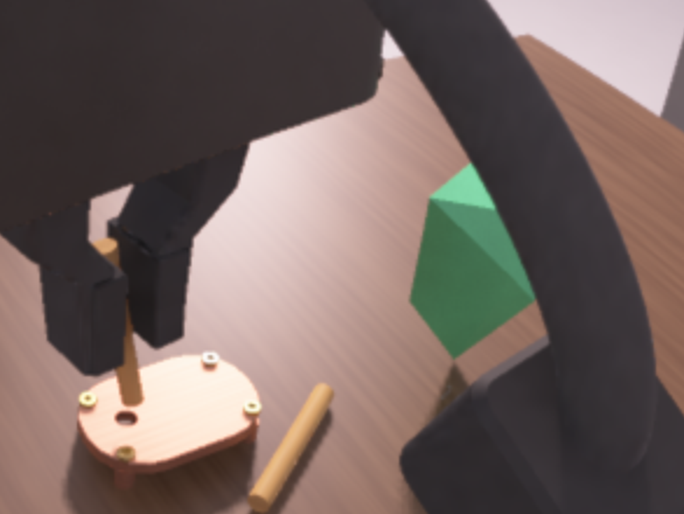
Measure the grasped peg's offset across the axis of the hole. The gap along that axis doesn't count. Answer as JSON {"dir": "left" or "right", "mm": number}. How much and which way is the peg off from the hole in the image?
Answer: {"dir": "right", "mm": 1}
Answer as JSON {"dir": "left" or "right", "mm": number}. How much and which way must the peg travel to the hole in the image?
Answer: {"dir": "left", "mm": 1}
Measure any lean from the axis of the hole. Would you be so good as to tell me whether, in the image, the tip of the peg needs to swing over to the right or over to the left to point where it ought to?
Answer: It needs to swing 10.7° over to the left.
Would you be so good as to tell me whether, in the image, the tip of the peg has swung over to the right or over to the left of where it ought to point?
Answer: It has swung 10.7° over to the right.
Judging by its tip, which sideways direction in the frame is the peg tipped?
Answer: Right
